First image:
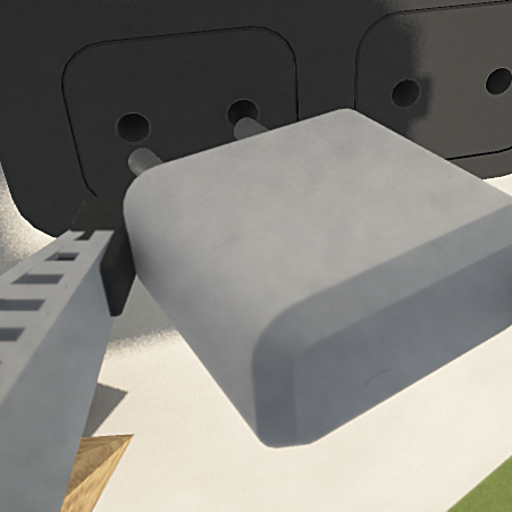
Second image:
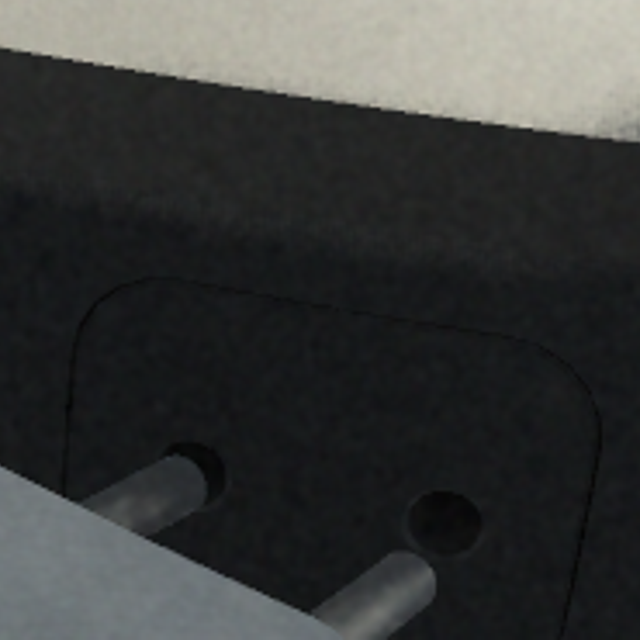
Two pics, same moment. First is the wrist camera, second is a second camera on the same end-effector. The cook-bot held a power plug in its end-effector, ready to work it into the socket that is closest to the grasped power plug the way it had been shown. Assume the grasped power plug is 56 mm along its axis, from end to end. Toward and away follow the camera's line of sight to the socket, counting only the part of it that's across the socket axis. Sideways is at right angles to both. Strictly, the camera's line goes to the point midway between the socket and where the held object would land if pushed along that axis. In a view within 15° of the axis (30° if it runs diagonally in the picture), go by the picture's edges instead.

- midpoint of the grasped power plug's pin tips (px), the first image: (193, 143)
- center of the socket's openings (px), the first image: (189, 121)
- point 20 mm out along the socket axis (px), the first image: (202, 179)
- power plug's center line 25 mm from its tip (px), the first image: (273, 209)
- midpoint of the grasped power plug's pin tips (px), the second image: (295, 528)
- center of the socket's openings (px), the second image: (315, 501)
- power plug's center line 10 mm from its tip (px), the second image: (206, 584)
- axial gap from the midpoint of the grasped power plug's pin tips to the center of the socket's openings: 6.1 mm
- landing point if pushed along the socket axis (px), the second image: (316, 489)
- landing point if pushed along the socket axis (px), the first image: (190, 127)
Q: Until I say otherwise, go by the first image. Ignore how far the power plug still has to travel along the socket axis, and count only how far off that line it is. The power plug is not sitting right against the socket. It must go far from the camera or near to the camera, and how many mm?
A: Near to the camera, by 1.1 mm.
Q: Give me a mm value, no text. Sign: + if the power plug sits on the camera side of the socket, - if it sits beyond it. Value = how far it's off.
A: -1.1
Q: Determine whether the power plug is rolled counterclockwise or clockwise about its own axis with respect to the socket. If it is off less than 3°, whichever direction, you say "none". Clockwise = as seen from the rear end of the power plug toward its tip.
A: none
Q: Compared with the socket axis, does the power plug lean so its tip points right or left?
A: left
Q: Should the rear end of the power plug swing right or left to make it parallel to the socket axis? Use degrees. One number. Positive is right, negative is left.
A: -20
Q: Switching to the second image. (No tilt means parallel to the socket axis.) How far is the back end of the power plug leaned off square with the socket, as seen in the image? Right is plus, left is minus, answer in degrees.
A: -19°
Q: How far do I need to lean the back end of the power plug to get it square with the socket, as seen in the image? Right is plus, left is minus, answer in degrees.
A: 19°
